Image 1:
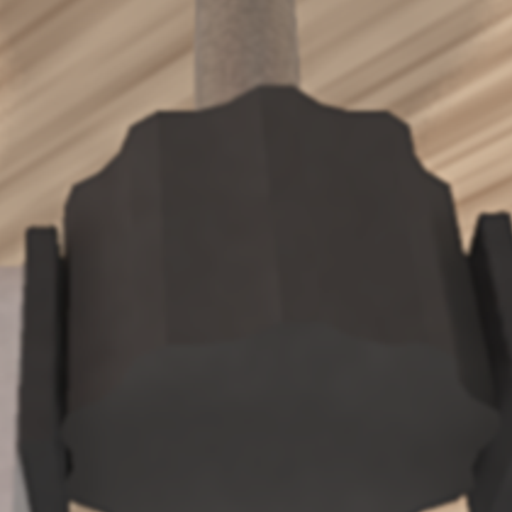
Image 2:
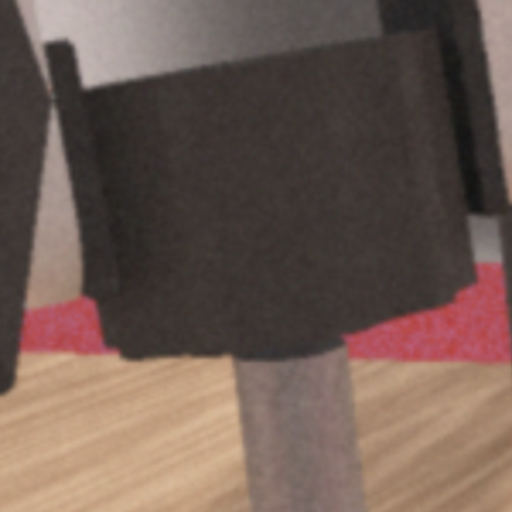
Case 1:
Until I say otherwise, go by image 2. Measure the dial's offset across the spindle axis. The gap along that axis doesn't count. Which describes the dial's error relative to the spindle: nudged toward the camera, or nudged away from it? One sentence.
It's nudged toward the camera.
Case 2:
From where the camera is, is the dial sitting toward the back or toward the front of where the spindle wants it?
front
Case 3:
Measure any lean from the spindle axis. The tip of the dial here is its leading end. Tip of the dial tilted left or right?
Right
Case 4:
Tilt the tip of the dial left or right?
Left
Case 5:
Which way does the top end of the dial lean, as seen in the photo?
Left
